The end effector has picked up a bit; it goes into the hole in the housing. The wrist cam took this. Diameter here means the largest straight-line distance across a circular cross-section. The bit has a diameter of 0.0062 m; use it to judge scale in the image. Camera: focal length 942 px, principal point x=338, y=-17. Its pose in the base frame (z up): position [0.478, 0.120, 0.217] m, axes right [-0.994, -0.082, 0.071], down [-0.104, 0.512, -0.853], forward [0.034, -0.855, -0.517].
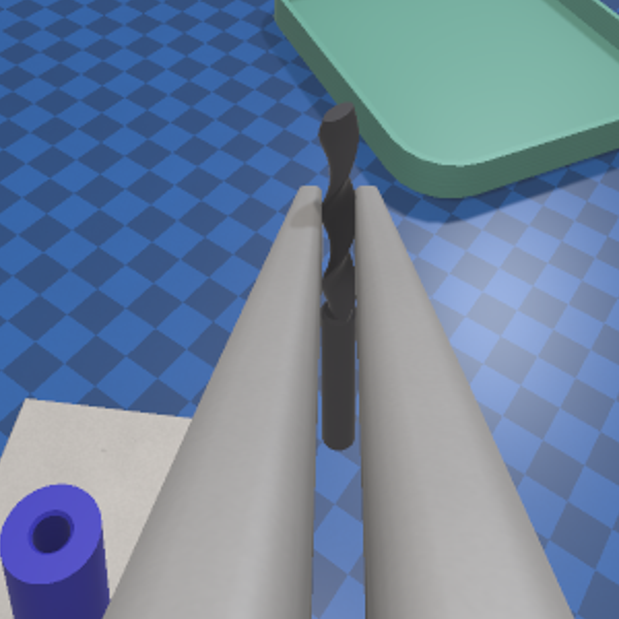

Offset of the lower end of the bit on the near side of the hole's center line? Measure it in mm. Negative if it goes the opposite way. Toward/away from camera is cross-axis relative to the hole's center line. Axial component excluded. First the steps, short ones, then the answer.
Lower end at x=338, y=437, hole at x=51, y=531
Gap along the axis ≈ 5.7 mm
Pushed straight in, it lands at x=336, y=456
Its miss has a component of 50.8 px to the far side
Scale that way ≈ 5.42 px/mm
Offset = 50.8 / 5.42 = 9.4 mm
So: -9.4
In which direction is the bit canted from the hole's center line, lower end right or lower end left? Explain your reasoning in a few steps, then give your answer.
Lower end at x=338, y=437
50 mm back along its center line: x=338, y=233
If it were straight, that would be at x=361, y=246
The difference has a component of 19.8 px left
At about 6.21 px/mm, that's 19.8 / 6.21 = 3.2 mm
Its top leans asin(3.2 / 50) = 4° that way, so its lower end points right
So: Right
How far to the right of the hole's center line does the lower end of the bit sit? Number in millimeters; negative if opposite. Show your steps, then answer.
Lower end at x=338, y=437, hole at x=51, y=531
Gap along the axis ≈ 5.7 mm
Pushed straight in, it lands at x=336, y=456
Its miss has a component of 286.2 px right
Scale that way ≈ 5.63 px/mm
Offset = 286.2 / 5.63 = 50.8 mm
So: 50.8
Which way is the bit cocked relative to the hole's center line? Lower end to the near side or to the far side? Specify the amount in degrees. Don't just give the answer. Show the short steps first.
If it were straight, the bit would be seen about 33° from end-on
It's seen about 36° from end-on
Its top leans 36 - 33 = 3° to the far side, so its lower end points to the near side
So: 3° to the near side
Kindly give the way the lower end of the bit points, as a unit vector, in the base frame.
[-0.08, 0.05, -1.00]
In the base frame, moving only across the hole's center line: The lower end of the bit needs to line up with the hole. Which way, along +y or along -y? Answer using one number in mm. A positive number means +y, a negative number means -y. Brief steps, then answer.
Move right ≈ -50.9 mm, along [-0.98, -0.21, 0.00]
Move to the far side ≈ -9.4 mm, along [0.21, -0.98, 0.00]
y: -50.9 × -0.21 + -9.4 × -0.98 = 19.9 mm
So: 19.9
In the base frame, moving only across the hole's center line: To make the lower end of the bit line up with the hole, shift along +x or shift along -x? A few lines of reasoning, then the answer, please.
Move right ≈ -50.9 mm, along [-0.98, -0.21, 0.00]
Move to the far side ≈ -9.4 mm, along [0.21, -0.98, 0.00]
x: -50.9 × -0.98 + -9.4 × 0.21 = 47.9 mm
So: +x
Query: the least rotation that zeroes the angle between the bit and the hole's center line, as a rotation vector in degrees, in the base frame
[-3, -4, 0]
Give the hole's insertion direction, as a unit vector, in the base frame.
[0.00, 0.00, -1.00]
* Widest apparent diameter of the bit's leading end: 27 px
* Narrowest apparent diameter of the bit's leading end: 24 px
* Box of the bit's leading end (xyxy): [325, 425, 351, 449]
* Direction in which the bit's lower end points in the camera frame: [0.00, 0.88, 0.47]
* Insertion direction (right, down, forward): [-0.07, 0.85, 0.52]
